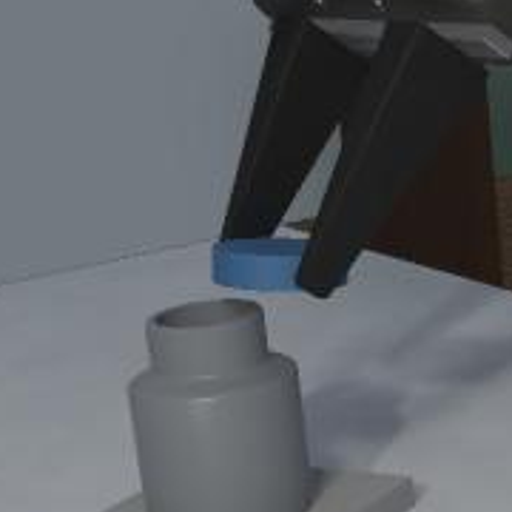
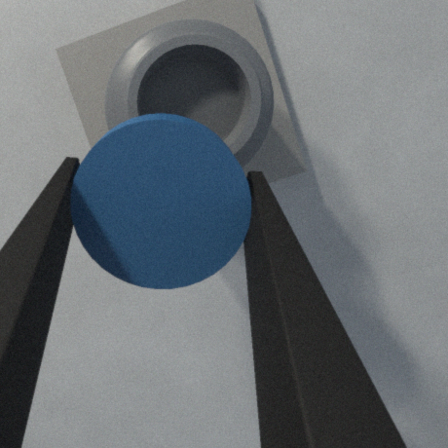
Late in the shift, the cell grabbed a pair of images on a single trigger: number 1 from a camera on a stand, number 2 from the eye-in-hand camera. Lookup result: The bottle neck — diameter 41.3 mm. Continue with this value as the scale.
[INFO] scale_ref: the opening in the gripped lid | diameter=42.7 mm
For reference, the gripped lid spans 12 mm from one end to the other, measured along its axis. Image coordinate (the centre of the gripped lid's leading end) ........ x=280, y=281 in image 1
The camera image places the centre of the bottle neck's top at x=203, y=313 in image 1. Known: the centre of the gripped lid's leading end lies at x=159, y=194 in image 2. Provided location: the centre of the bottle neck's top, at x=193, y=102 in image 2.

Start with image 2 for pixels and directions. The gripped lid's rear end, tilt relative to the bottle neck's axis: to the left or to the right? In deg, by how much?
Left, 2 deg
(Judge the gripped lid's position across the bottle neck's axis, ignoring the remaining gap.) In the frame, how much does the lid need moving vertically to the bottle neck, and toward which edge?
27 mm, toward the top edge
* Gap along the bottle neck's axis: 6 mm
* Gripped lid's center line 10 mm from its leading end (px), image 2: x=159, y=206
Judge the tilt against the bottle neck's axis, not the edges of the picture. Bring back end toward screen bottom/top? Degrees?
Toward screen top, 9°
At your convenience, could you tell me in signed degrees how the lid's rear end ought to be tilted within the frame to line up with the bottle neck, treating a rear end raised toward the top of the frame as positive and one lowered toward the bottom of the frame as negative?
+9°
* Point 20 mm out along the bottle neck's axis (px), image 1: x=195, y=256
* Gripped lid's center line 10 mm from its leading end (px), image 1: x=280, y=252
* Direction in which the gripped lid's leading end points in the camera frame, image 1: [-0.01, 0.96, 0.26]
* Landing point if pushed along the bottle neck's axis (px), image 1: x=282, y=298
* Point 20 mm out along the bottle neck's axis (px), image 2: x=200, y=98
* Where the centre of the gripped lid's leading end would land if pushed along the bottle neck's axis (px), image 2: x=159, y=190
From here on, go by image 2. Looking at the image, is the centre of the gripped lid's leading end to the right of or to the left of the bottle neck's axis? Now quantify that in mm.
Left, 10 mm
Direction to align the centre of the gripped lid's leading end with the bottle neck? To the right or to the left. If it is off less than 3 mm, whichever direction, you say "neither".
Right
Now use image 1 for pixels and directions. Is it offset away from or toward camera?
Away
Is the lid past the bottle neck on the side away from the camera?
Yes
